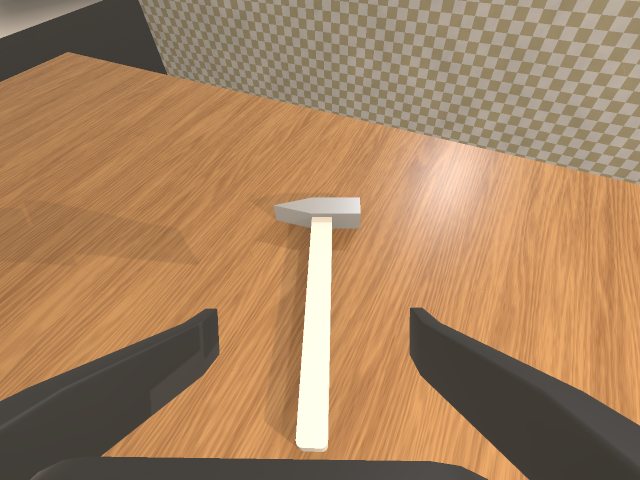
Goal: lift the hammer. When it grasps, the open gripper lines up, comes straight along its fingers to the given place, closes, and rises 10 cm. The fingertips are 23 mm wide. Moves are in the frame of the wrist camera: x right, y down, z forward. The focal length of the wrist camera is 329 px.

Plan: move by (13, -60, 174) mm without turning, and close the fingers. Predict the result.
It's held firmly, and lifts cleanly.
